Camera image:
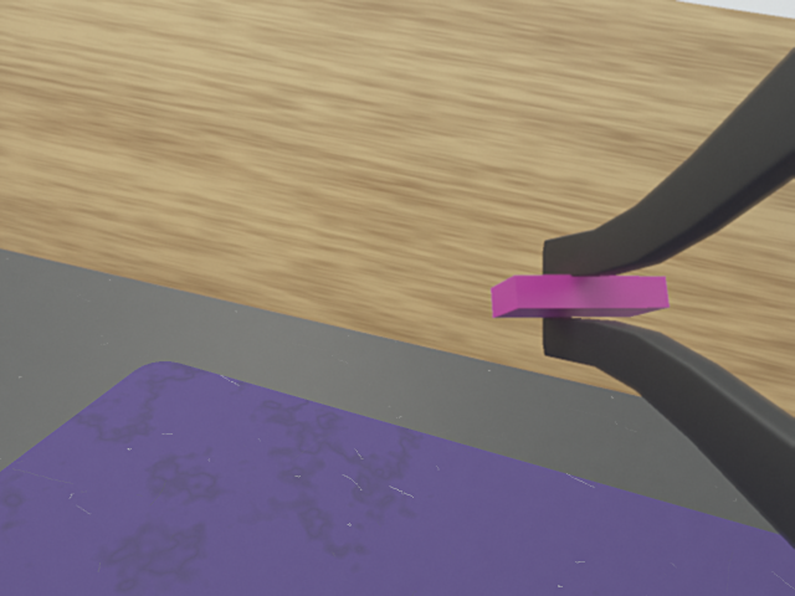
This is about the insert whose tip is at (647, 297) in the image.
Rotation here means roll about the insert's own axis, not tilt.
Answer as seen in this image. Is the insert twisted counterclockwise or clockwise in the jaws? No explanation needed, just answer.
Counterclockwise
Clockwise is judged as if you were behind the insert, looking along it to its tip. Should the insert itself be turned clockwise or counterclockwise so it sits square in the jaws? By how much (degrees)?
11° clockwise
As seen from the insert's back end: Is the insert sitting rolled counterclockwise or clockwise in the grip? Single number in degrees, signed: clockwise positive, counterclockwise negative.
-11
